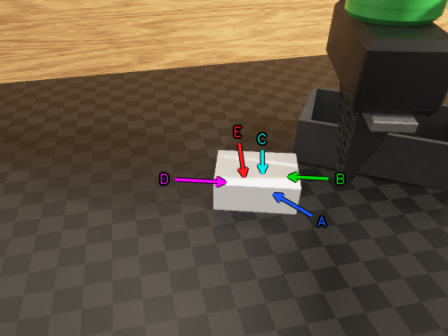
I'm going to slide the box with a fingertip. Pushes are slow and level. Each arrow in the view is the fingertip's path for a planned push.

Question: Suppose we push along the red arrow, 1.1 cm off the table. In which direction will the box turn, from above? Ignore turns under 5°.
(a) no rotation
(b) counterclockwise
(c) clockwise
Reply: b
